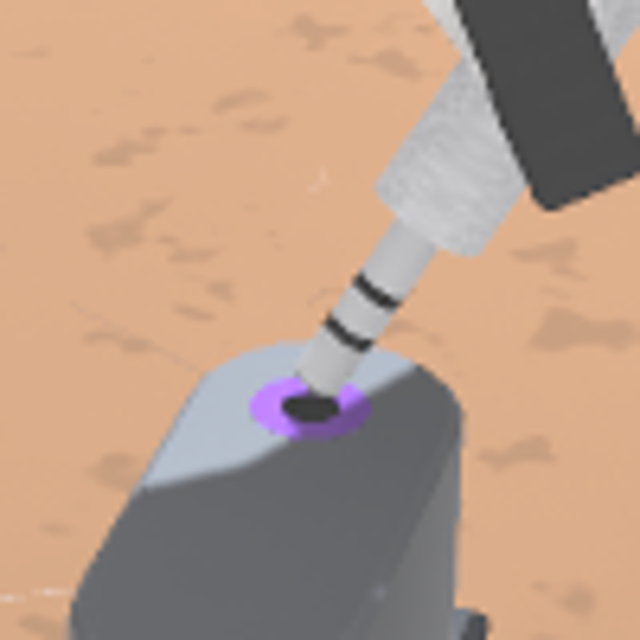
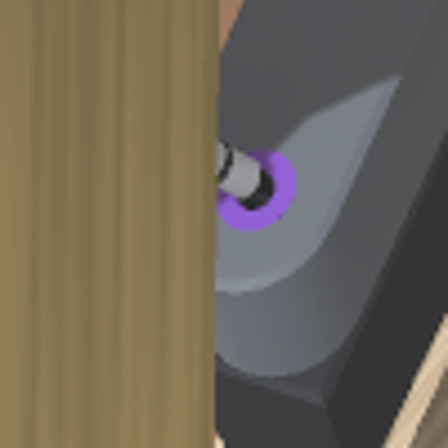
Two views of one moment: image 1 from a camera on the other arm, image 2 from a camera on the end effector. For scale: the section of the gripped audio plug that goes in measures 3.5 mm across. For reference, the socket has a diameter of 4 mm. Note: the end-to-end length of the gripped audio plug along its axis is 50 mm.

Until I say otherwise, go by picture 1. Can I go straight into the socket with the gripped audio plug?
No. Swing the gripped audio plug's upper end 31 deg left and 9 deg to the near side, pivoting on its bottom. Then guide it straight in.
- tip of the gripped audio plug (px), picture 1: [312, 386]
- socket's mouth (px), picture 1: [310, 407]
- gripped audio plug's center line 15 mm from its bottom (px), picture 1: [435, 207]
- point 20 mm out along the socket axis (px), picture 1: [316, 141]
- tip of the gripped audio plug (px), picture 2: [250, 180]
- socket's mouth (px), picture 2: [255, 190]
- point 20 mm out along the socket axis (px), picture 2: [207, 56]
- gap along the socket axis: 0.2 cm
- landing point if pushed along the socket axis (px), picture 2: [254, 190]
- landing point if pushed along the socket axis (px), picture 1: [312, 407]
